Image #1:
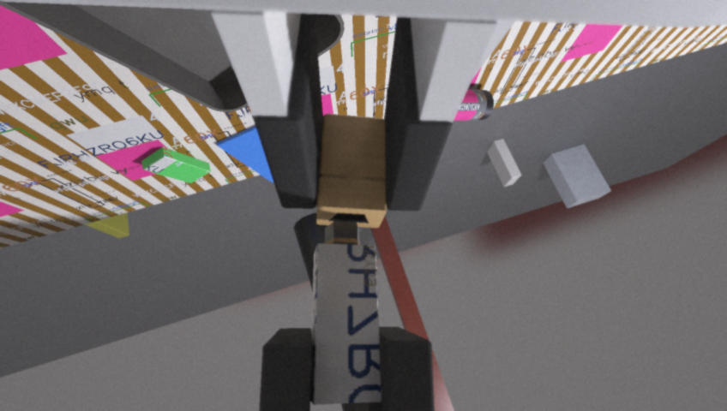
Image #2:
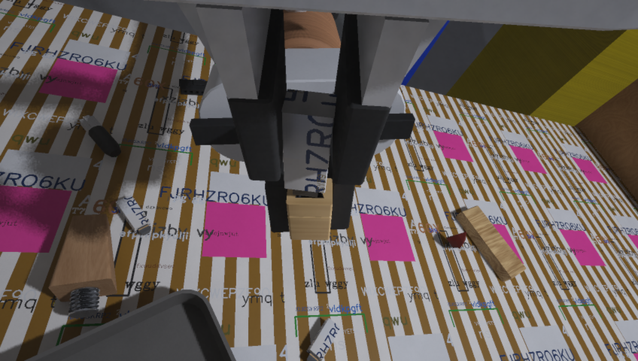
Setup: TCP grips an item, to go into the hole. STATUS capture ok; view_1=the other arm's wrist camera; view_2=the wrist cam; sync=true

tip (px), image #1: (343, 225)
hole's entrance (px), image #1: (349, 217)
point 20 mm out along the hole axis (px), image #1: (346, 311)
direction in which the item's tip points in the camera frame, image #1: [-0.02, -0.92, 0.39]
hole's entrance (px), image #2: (309, 190)
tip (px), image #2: (305, 190)
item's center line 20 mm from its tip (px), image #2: (307, 146)
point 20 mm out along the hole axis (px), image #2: (309, 147)
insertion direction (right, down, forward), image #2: [-0.02, 0.62, 0.78]
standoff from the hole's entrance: 1.4 mm
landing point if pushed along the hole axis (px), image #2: (305, 193)
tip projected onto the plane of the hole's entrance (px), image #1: (344, 219)
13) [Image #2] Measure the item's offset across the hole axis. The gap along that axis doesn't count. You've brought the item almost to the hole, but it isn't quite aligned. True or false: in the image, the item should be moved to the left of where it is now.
False
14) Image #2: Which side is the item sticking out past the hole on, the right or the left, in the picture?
left
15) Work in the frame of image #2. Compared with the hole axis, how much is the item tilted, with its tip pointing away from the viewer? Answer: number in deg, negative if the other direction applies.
0
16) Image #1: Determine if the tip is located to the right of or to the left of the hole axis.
left
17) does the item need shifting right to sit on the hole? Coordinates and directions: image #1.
yes
